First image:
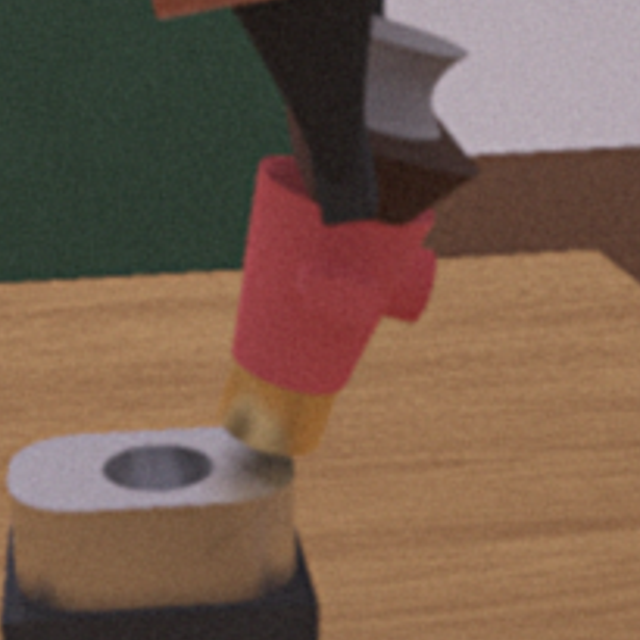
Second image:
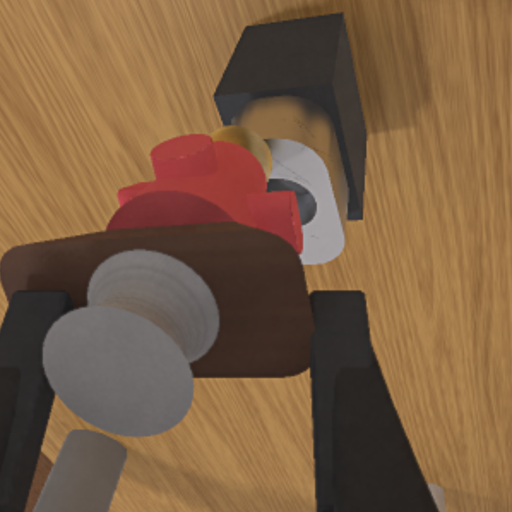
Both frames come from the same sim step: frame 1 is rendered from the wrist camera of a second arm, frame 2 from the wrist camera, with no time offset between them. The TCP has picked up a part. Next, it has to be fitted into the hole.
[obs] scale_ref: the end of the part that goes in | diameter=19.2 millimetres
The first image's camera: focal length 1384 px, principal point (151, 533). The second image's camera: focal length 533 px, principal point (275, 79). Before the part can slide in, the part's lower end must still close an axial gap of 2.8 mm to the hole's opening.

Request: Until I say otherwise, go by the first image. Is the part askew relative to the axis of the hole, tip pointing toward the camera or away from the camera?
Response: Away
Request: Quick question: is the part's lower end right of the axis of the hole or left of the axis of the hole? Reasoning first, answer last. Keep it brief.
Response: Tip at (267, 430), hole at (158, 467)
Gap along the axis ≈ 2.8 mm
Pushed straight in, it lands at (267, 444)
Its miss has a component of 110.0 px right
Scale that way ≈ 5.69 px/mm
Offset = 110.0 / 5.69 = 19.3 mm
Answer: Right
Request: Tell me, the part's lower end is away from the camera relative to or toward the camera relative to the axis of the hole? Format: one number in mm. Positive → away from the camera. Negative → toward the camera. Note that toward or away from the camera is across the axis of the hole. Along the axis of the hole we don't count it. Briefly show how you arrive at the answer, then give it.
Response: The first image: tip at (267, 430), hole at (158, 467)
The second image: tip at (236, 158), hole at (282, 204)
Let g be the gap along the axis, d the offset away from the first image's camera, and s the offset to the right in the first image
s ≈ 19.3 mm
In the first image it looks 5.8 mm out along the axis: 0.91 g + 0.42 d - 0.02 s = 5.8
In the second image it looks -14.0 mm across the axis (right is positive): -0.95 d - 0.3 s = -14.0
Solving: g = 2.8 mm, d = 8.6 mm
Answer: 8.6
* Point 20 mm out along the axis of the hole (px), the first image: (153, 358)
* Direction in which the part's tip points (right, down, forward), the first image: [-0.25, 0.83, 0.49]
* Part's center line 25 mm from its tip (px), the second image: (209, 207)
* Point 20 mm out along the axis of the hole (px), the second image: (269, 263)
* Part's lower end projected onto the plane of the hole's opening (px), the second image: (239, 151)
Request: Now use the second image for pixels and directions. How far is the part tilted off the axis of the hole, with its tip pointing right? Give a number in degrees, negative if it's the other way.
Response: 4
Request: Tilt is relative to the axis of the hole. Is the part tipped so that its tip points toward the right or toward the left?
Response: Its tip points toward the right.
